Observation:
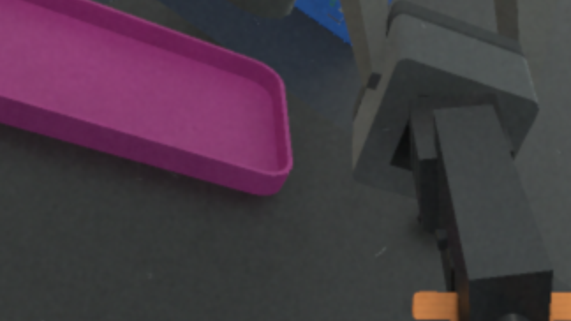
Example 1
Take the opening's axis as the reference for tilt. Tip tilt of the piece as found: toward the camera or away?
As found, the tip is tilted 3.6° toward the camera.
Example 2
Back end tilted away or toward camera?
away
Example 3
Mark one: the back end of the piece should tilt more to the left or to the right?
left
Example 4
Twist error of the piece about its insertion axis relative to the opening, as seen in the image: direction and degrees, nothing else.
counterclockwise 23.5°
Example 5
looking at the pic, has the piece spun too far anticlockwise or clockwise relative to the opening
anticlockwise
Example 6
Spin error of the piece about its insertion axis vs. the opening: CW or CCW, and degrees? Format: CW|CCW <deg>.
CCW 23.5
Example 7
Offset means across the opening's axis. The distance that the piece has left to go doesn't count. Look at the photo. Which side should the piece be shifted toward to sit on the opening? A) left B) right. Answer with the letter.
A
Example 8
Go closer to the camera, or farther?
Farther.
